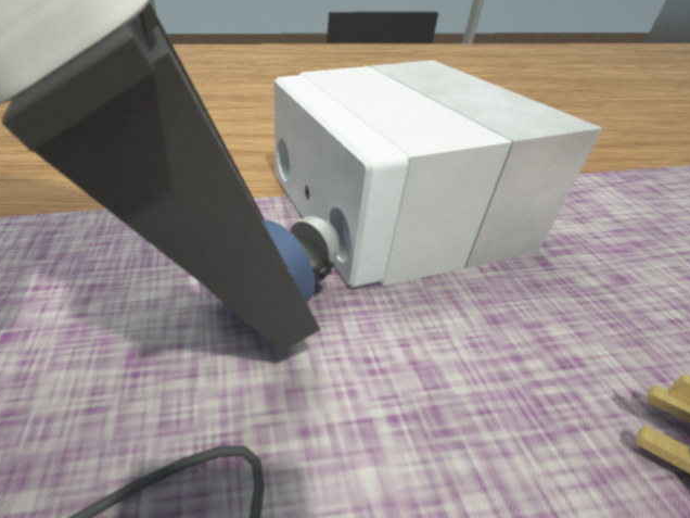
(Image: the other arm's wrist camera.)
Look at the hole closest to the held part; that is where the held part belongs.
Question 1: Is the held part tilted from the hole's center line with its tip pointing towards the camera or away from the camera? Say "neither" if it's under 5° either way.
Away
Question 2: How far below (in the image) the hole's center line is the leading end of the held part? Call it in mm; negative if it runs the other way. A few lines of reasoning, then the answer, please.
Tip at (323, 237), hole at (338, 234)
Gap along the axis ≈ 8.0 mm
Pushed straight in, it lands at (338, 234)
Its miss has a component of 0.5 px up in the image
Scale that way ≈ 2.01 px/mm
Offset = 0.5 / 2.01 = 0.2 mm
Answer: -0.2
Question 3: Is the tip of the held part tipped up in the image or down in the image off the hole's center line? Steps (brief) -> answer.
Tip at (323, 237)
20 mm back along its center line: (296, 254)
If it were straight, that would be at (285, 244)
The difference has a component of 11.4 px down in the image
At about 2.1 px/mm, that's 11.4 / 2.1 = 5.4 mm
Its back end leans asin(5.4 / 20) = 16° that way, so its tip points up in the image
Answer: Up
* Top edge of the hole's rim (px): (334, 207)
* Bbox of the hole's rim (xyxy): [327, 207, 350, 262]
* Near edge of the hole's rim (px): (349, 232)
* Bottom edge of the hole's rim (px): (343, 262)
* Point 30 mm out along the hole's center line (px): (281, 245)
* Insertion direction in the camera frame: [0.96, -0.20, 0.22]
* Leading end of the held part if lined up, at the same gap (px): (323, 237)
